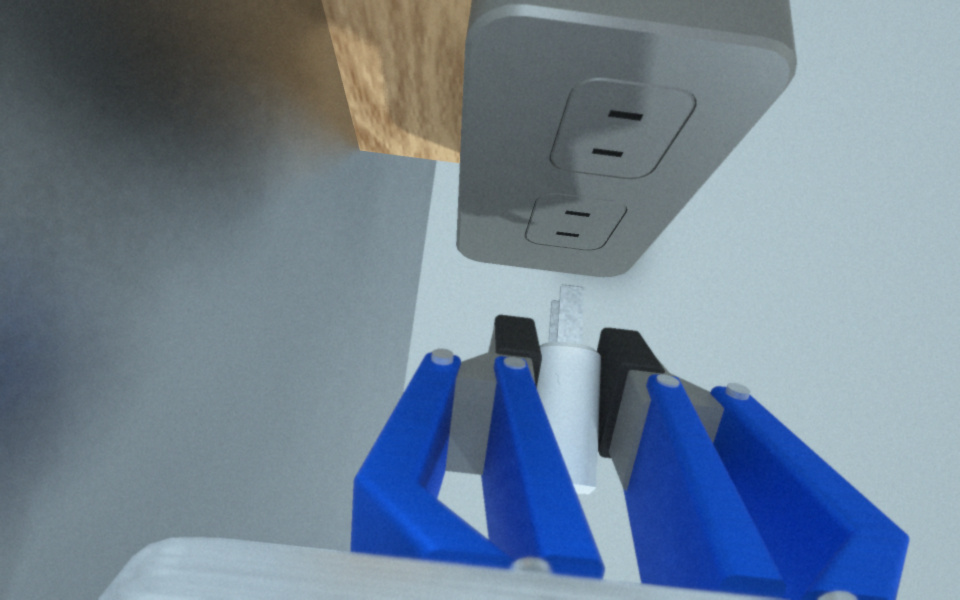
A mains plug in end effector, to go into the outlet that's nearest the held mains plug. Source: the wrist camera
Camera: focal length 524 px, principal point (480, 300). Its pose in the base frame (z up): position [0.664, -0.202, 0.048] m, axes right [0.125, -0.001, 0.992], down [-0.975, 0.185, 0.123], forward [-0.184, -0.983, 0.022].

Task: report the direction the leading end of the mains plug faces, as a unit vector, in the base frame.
[0.86, -0.51, 0.01]
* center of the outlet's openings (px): (572, 224)
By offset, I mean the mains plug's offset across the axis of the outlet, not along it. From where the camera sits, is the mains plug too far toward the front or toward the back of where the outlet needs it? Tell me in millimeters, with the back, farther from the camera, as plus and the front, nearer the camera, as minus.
+3.5 mm
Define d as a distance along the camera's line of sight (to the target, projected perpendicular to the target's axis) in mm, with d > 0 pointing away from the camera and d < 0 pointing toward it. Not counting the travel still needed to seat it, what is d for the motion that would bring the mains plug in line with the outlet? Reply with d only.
-3.5
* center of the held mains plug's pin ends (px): (567, 294)
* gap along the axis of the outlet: 20.2 mm
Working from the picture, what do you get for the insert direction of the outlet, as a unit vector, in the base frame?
[0.86, -0.50, 0.00]
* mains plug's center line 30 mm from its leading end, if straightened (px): (561, 400)
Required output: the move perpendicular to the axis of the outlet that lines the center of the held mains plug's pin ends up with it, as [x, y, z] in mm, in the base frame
[1.8, 3.0, -0.3]
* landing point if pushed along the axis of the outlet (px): (570, 230)
